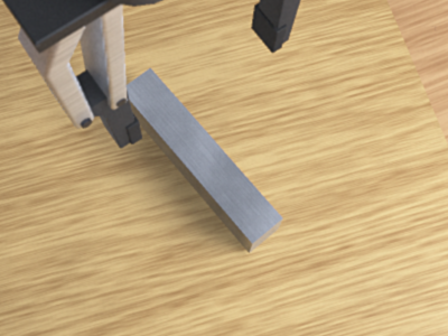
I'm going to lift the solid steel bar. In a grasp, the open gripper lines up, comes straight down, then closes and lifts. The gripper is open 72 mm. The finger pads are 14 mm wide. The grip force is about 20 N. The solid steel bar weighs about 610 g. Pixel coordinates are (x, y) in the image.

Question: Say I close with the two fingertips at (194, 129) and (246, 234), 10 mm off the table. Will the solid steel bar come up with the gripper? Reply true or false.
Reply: false
